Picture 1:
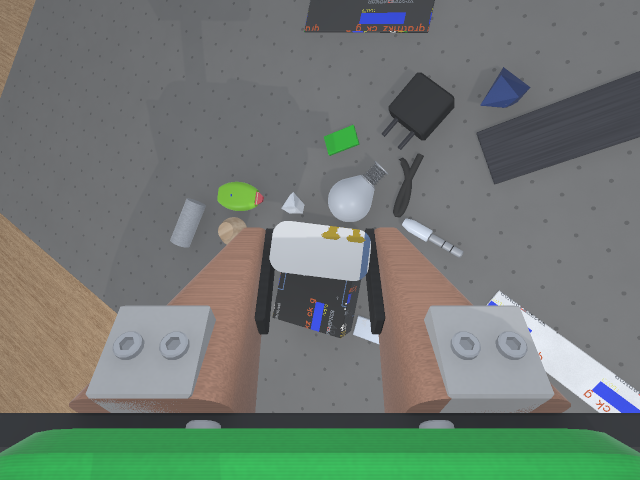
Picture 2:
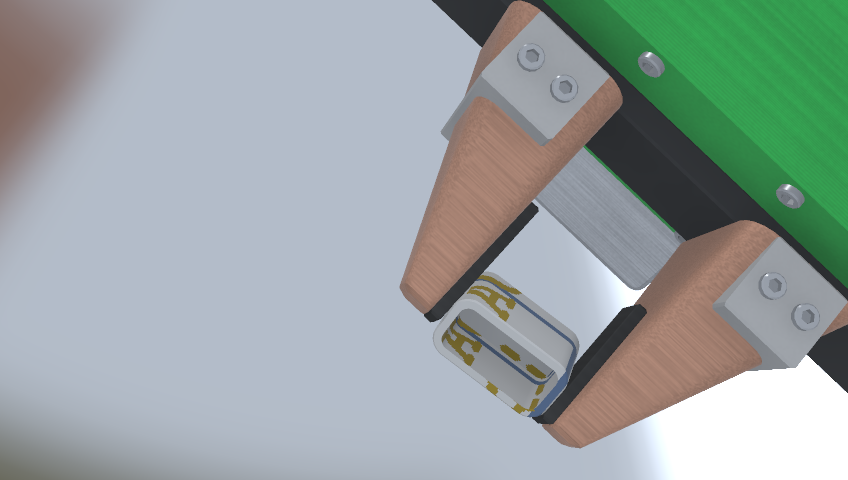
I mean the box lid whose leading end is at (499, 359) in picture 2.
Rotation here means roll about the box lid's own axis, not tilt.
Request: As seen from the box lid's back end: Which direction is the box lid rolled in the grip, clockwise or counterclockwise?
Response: clockwise

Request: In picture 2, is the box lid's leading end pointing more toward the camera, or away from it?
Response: toward
